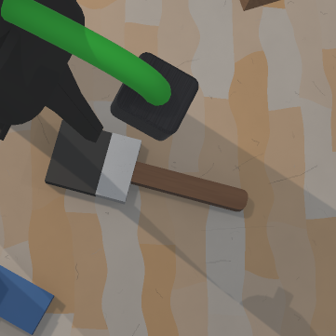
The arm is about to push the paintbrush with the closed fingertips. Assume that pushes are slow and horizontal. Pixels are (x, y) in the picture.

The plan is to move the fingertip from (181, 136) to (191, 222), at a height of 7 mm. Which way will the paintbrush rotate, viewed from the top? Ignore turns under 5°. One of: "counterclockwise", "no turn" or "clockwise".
clockwise
